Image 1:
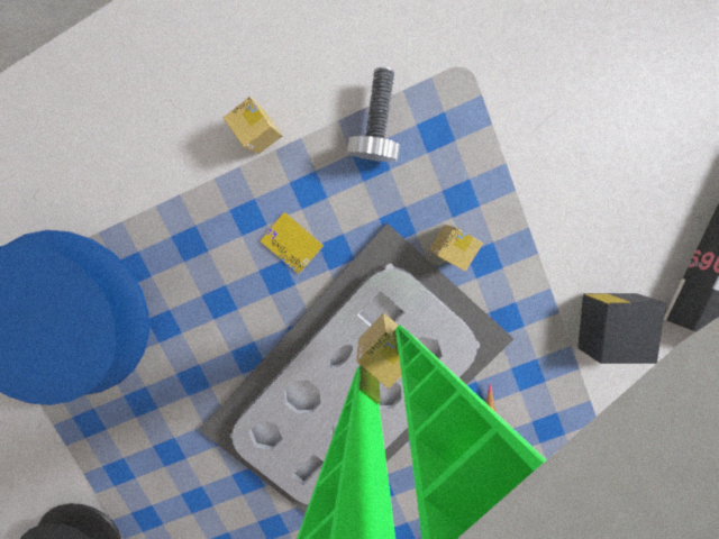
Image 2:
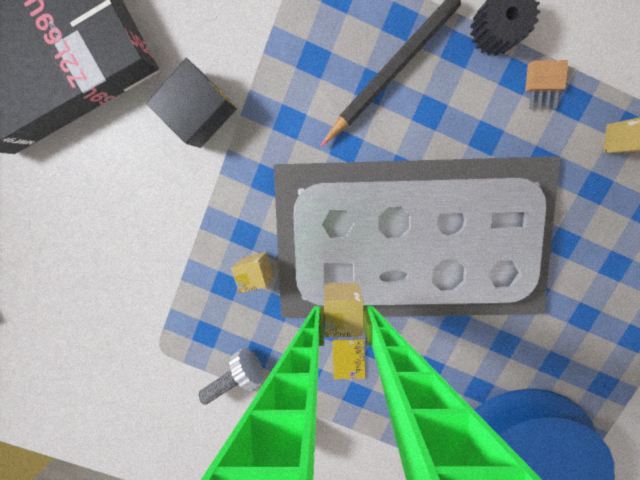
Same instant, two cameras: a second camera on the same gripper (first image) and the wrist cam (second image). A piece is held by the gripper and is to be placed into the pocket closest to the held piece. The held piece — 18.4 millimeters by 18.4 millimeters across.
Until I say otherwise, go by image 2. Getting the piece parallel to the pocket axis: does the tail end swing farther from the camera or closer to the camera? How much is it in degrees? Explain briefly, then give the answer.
If it were straight, the piece would be seen about 21° from end-on
It's seen about 21° from end-on
Its tail end leans 21 - 21 = 0°
Answer: 0°

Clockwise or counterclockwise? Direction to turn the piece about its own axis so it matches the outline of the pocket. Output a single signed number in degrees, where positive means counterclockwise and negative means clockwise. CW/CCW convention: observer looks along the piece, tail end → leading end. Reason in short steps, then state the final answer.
Across its leading end, its midline runs from (324, 298) to (357, 298)
Matched to the pocket, that would run from (324, 298) to (357, 298)
So it's rolled about 0°
Answer: 0
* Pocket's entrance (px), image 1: (381, 313)
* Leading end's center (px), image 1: (384, 337)
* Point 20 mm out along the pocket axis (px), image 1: (382, 324)
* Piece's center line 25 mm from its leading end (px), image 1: (387, 358)
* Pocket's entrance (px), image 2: (338, 277)
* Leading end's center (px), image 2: (341, 298)
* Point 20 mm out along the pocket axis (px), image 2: (339, 287)
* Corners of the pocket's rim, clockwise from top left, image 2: (324, 264), (353, 263), (353, 291), (324, 291)
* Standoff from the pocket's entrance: 39.9 mm
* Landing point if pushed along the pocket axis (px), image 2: (338, 277)
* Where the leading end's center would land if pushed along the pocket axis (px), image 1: (381, 313)

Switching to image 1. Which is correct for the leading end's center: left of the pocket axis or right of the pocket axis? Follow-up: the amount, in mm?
Right, 0.1 mm
